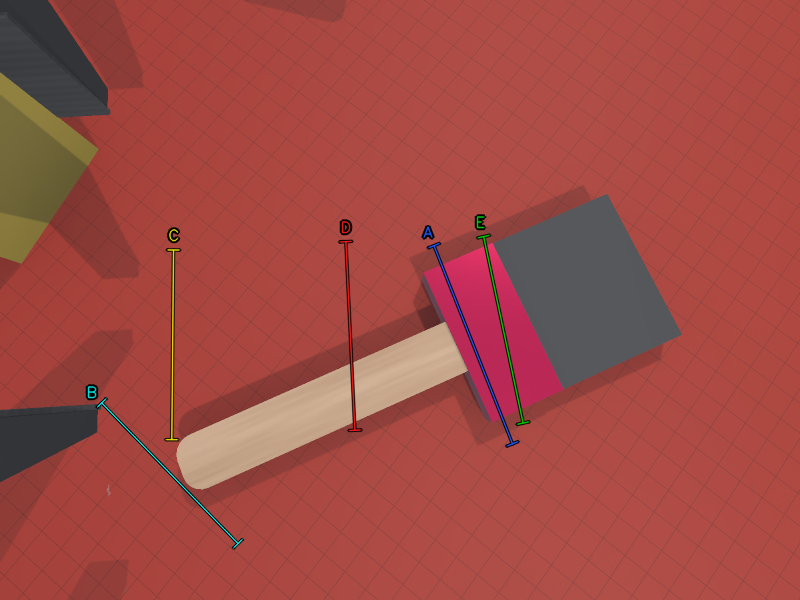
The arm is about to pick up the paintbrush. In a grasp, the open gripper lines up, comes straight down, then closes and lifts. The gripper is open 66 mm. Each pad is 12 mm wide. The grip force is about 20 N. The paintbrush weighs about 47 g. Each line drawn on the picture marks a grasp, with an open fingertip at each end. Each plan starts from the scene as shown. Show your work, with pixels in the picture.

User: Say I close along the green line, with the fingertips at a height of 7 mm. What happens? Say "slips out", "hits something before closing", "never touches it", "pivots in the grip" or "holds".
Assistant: Open fingertips: (483, 236) and (523, 423)
Way in: clear.
The fingers overlap it by 6 mm from their tips.
Width at the pads: 58 mm
Once gripped, the pads press on it about 15° from head-on.
Weight: about 47 g
Center of mass: (468, 341), 15 mm horizontally from the middle of where it's gripped
The pads can hold that.
Answer: holds

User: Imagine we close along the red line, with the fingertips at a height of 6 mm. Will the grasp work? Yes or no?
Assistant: Open fingertips: (345, 241) and (354, 430)
Way in: clear.
The fingers overlap it by 6 mm from their tips.
Width at the pads: 18 mm
Once gripped, the pads press on it head-on.
Weight: about 47 g
Center of mass: (468, 341), 44 mm horizontally from the middle of where it's gripped
The pads can hold that.
Answer: Yes
